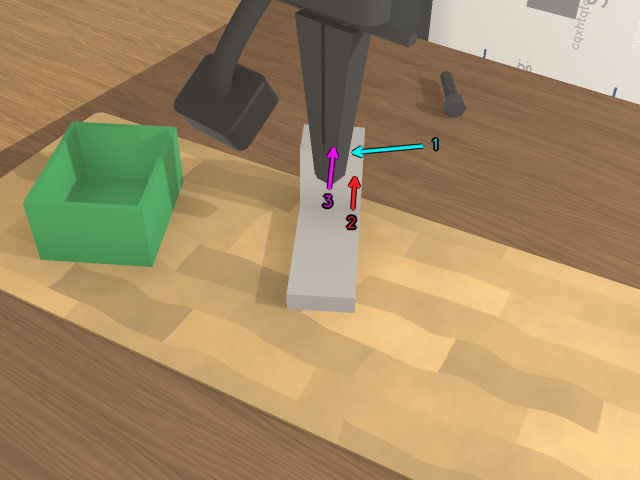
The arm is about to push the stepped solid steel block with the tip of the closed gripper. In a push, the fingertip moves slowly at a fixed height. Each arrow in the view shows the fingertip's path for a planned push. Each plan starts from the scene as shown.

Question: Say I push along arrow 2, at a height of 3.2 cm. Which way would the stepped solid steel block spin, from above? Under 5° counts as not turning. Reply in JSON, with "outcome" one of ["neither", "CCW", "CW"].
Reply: {"outcome": "CCW"}

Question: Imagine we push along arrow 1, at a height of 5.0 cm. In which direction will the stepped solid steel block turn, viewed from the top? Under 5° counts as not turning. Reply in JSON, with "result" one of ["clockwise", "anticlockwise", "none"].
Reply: {"result": "anticlockwise"}
